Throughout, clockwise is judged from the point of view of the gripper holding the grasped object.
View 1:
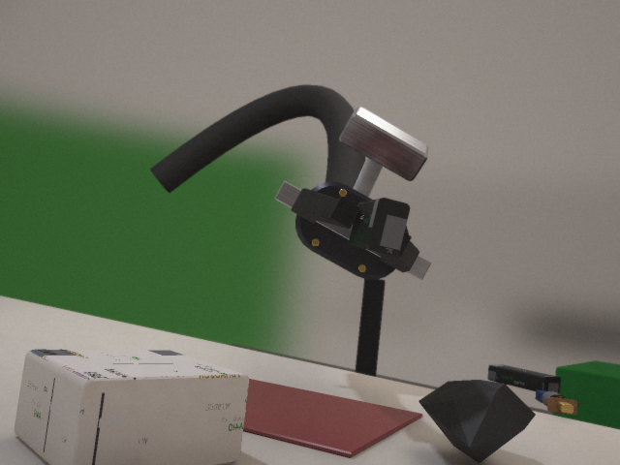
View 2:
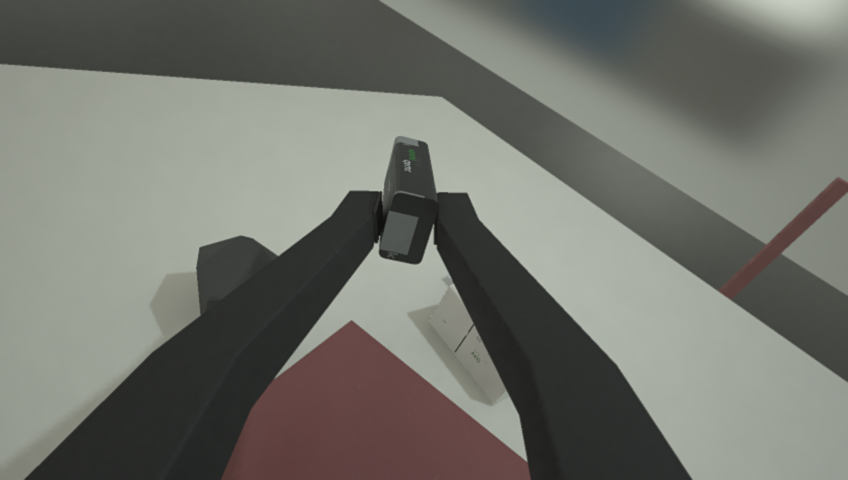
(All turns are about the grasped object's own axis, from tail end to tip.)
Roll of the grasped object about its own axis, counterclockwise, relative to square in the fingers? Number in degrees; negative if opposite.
-15
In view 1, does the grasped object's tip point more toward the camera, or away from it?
toward
